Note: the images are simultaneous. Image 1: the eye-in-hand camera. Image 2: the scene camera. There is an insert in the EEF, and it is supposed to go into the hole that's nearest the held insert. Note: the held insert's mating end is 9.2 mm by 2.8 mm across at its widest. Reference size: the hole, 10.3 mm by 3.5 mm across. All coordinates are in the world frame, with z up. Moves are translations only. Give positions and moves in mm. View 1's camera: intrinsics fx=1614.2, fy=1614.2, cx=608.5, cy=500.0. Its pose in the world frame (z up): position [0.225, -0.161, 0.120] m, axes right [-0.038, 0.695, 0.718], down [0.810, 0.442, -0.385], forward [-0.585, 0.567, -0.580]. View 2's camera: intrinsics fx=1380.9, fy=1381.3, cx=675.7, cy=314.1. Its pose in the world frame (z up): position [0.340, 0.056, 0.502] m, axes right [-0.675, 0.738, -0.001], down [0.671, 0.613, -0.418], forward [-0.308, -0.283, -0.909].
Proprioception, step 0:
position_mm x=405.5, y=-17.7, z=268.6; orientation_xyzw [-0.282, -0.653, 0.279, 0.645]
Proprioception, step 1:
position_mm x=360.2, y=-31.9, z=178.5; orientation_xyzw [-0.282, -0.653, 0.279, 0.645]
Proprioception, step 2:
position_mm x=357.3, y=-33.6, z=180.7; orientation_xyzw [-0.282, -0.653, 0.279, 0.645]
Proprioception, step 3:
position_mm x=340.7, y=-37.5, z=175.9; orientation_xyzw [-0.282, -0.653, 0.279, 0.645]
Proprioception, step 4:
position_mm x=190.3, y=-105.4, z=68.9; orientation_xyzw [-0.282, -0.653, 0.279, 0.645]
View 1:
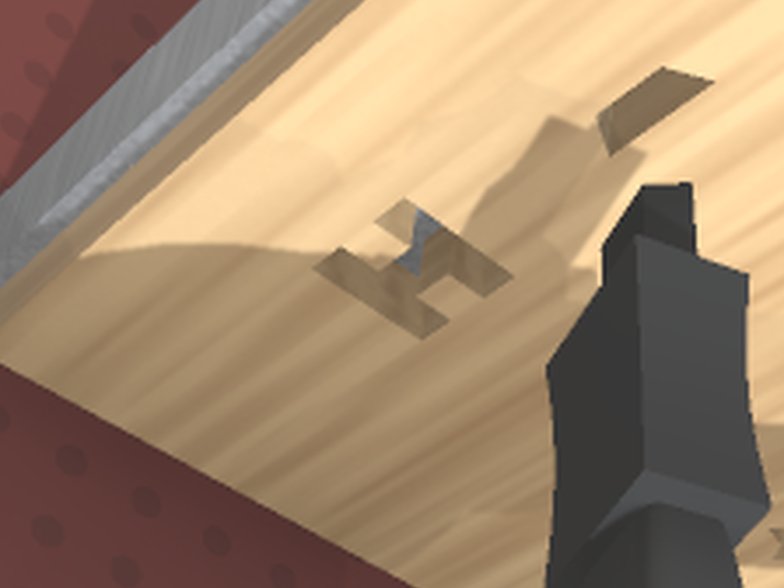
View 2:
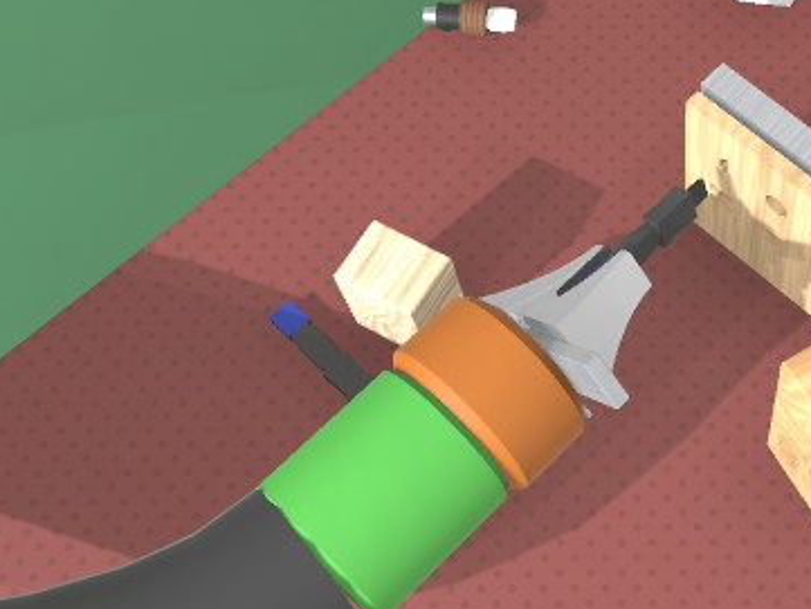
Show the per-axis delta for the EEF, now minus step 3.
x=-150.4, y=-67.9, z=-107.0
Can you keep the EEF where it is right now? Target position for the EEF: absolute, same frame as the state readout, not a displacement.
x=190.3, y=-105.4, z=68.9
